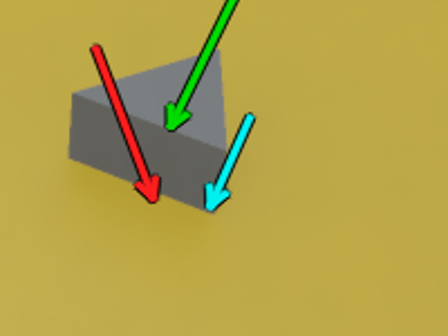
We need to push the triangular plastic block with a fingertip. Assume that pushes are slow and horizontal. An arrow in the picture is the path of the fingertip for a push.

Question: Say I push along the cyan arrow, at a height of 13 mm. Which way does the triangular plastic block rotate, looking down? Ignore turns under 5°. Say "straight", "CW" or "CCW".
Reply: CW
